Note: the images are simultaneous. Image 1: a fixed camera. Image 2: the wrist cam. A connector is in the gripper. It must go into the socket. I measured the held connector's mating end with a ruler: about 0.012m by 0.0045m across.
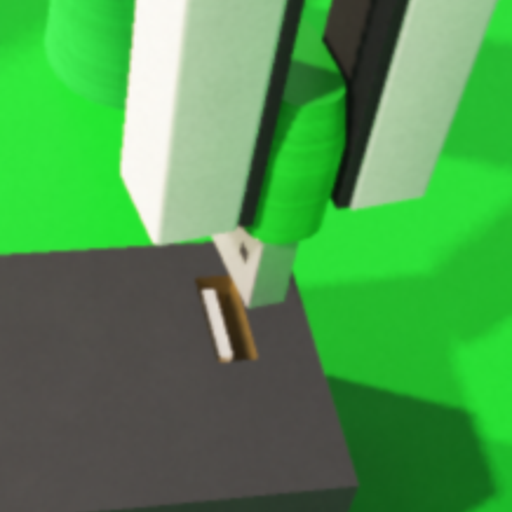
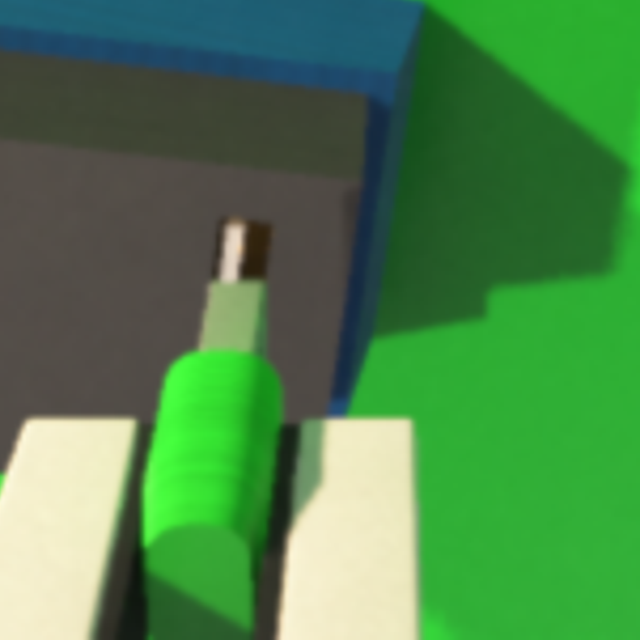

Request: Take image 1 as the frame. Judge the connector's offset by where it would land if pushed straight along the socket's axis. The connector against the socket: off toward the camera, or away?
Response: away
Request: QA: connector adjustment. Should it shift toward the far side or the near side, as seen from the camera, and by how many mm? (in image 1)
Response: Near side, 1 mm
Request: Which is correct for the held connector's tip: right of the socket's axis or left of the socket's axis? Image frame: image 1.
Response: right
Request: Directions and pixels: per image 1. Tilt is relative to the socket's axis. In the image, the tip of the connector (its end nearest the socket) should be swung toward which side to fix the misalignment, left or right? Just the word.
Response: left
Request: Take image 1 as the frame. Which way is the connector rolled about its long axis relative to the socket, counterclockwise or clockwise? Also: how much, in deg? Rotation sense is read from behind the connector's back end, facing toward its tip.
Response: 8° counterclockwise
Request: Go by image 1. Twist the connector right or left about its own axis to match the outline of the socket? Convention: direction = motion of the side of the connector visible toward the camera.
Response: left
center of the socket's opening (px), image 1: (225, 317)
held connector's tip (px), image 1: (246, 266)
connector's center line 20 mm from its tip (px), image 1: (276, 136)
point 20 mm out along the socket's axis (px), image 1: (257, 201)
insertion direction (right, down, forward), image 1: [-0.17, 0.56, 0.81]
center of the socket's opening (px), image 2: (238, 278)
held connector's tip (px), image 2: (240, 340)
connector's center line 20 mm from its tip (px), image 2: (215, 500)
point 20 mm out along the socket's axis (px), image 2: (217, 431)
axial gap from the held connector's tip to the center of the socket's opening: 9 mm
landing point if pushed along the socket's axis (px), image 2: (248, 277)
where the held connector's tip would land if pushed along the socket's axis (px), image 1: (232, 315)
